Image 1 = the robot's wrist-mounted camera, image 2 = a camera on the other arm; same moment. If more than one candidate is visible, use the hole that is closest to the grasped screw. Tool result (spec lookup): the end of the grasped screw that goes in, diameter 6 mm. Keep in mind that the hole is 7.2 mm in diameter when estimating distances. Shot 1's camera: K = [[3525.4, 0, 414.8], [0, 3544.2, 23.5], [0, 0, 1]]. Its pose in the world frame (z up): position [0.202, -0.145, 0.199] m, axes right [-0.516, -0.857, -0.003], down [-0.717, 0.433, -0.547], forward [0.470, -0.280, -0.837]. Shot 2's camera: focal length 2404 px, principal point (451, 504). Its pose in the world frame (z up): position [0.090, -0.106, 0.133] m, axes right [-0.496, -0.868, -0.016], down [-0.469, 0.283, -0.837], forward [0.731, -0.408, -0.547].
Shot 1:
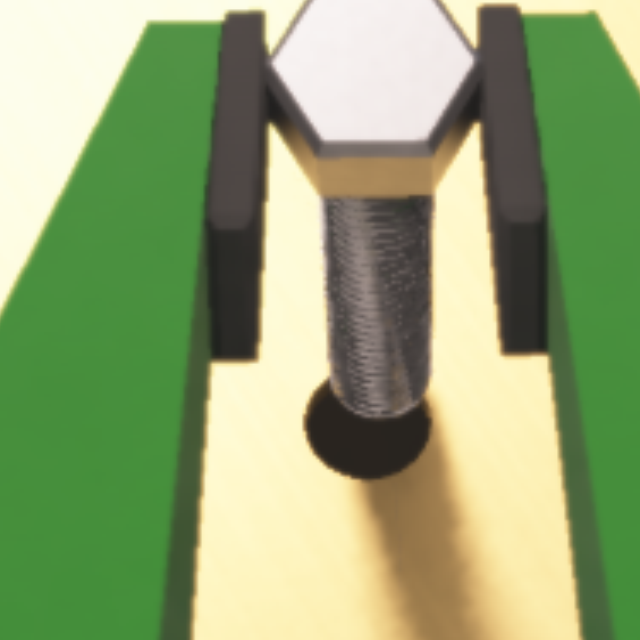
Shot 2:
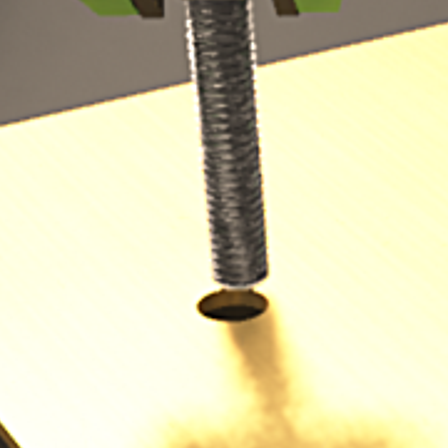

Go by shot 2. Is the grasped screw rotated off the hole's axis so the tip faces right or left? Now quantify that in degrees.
0°
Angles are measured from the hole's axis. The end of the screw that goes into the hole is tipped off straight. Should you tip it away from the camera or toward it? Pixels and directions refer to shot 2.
toward
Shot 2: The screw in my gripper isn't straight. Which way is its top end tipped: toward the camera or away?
Toward the camera.
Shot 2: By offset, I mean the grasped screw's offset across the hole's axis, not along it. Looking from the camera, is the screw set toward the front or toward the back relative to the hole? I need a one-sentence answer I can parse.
It is set toward the back.
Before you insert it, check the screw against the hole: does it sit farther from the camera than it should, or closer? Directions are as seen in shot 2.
Farther
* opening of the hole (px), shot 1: (367, 421)
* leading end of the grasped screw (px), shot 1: (380, 371)
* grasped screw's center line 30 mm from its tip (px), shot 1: (374, 121)
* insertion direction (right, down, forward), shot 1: [0.00, 0.55, 0.84]
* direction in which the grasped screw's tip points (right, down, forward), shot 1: [0.00, 0.49, 0.87]
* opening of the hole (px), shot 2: (232, 304)
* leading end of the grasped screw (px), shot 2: (240, 276)
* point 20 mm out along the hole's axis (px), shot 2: (218, 113)
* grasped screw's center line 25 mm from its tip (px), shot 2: (221, 41)
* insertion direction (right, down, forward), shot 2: [0.02, 0.84, 0.55]
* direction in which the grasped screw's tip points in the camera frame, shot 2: [0.02, 0.80, 0.61]
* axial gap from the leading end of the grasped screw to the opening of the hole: 2 mm
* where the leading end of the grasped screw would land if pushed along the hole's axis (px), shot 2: (242, 294)
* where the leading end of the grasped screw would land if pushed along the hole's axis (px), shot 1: (380, 388)
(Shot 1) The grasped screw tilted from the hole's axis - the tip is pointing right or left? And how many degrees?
0°
